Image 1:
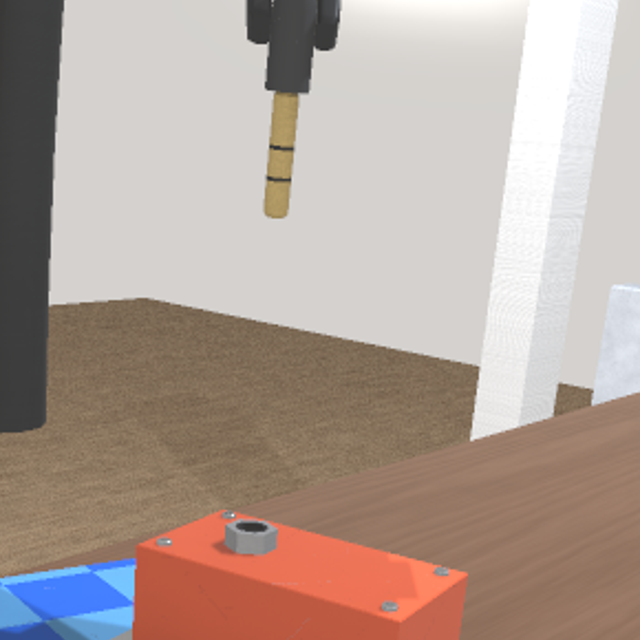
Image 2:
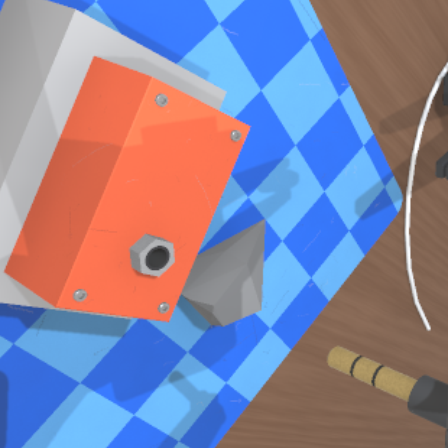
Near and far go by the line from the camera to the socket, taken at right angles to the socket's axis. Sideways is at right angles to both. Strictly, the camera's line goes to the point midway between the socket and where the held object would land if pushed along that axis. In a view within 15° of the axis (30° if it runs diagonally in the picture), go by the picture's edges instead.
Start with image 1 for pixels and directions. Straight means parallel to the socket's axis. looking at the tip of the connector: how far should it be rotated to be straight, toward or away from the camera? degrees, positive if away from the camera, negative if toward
-5°
